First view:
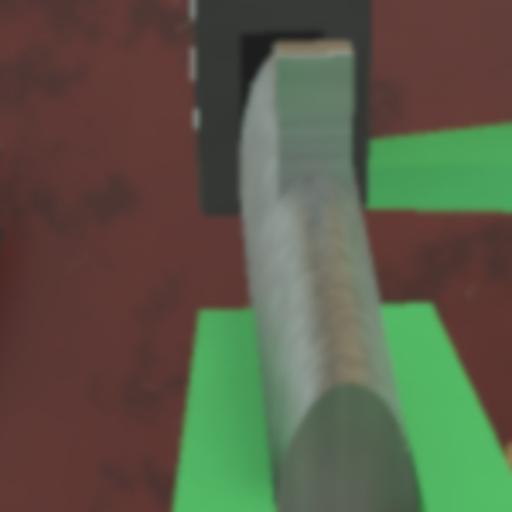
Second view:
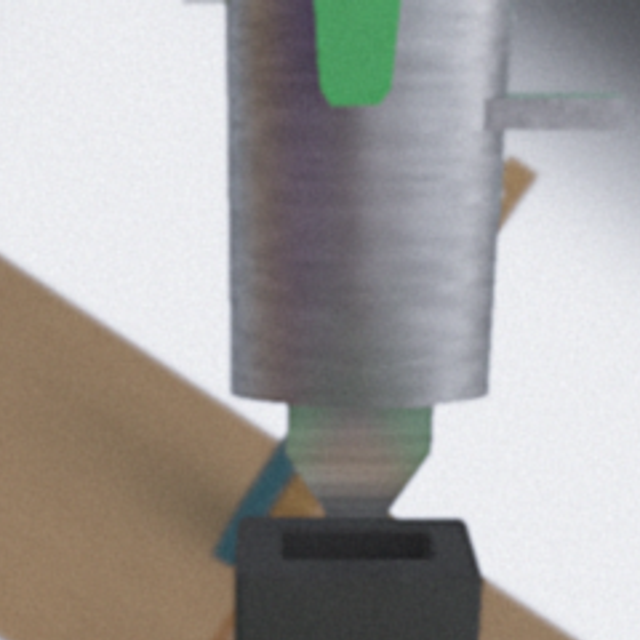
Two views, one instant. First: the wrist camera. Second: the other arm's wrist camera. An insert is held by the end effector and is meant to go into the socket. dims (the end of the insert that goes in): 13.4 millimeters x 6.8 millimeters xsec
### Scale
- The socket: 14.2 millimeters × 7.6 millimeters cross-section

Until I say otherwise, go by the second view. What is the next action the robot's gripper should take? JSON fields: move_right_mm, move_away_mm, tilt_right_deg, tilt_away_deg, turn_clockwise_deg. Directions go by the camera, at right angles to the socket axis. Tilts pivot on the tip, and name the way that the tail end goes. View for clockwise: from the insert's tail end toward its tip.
{"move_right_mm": 0.0, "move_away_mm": 0.0, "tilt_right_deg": 0, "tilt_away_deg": 0, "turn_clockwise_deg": 0}

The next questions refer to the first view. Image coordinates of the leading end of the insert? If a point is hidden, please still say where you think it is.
(285, 119)

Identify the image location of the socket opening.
(283, 106)

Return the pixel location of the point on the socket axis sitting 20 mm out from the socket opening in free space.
(297, 200)

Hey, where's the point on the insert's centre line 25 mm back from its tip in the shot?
(303, 244)

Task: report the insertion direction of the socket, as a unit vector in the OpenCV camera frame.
[-0.02, -0.50, 0.86]

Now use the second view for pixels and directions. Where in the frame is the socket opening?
(355, 543)

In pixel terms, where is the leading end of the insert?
(356, 511)

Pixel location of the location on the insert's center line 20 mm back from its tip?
(361, 298)

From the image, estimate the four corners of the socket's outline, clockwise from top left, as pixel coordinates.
(280, 529), (427, 529), (433, 558), (280, 558)

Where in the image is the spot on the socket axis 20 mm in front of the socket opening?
(360, 333)

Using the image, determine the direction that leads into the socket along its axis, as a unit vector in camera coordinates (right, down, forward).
[0.00, 0.90, 0.43]

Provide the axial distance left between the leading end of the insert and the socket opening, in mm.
3.2

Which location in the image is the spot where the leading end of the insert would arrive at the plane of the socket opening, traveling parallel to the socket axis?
(355, 543)

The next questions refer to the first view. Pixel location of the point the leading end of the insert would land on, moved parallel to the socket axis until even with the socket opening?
(283, 106)

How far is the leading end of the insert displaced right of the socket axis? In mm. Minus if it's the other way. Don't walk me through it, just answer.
0.0
